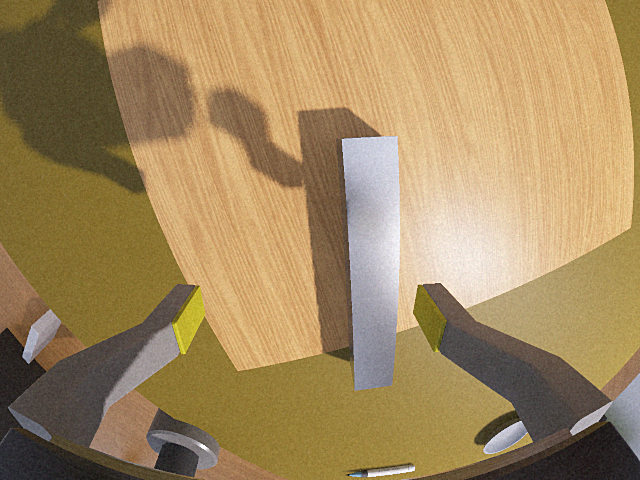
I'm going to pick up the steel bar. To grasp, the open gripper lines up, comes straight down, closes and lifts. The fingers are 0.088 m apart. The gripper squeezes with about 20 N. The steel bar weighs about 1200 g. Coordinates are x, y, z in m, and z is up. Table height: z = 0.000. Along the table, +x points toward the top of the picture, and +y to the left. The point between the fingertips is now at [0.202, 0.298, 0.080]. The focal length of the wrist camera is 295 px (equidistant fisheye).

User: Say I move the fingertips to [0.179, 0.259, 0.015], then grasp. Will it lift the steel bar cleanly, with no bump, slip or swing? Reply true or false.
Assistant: true

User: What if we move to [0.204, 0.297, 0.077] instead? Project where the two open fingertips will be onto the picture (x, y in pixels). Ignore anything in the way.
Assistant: [205, 292] and [414, 291]

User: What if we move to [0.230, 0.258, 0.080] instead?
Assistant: [297, 235] and [505, 236]

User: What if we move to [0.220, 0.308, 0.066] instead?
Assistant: [183, 248] and [386, 248]

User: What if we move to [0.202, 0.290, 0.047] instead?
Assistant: [237, 266] and [408, 265]
